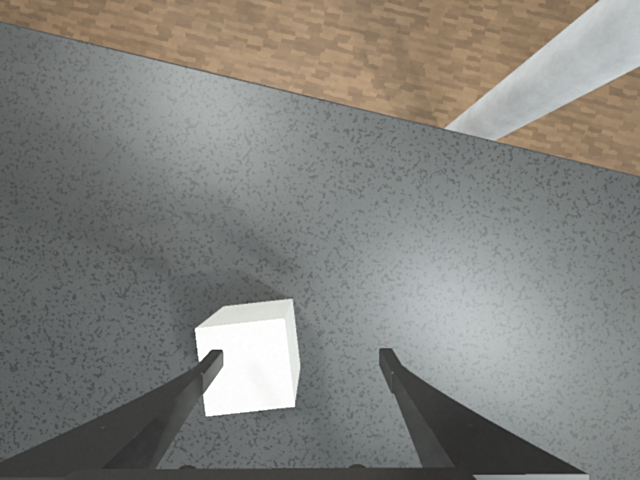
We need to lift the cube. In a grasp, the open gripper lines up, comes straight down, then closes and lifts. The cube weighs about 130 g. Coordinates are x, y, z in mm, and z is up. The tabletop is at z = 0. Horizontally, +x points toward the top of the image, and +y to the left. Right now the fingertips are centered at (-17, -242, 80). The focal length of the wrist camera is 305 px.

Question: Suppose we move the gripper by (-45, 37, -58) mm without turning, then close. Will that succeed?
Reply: No

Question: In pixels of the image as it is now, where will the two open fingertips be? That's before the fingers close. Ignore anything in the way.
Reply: (198, 387) and (309, 386)

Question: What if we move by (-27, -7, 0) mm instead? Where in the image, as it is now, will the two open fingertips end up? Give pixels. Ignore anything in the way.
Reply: (239, 411) and (393, 410)

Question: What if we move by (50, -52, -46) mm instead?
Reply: (326, 252) and (446, 251)

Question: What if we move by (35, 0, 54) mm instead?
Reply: (169, 321) and (411, 319)

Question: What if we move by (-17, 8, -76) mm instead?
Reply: (245, 338) and (348, 337)

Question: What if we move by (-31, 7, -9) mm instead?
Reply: (216, 408) and (362, 407)

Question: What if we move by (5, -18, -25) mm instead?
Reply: (268, 331) and (401, 330)

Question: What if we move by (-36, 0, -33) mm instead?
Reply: (241, 393) and (368, 393)
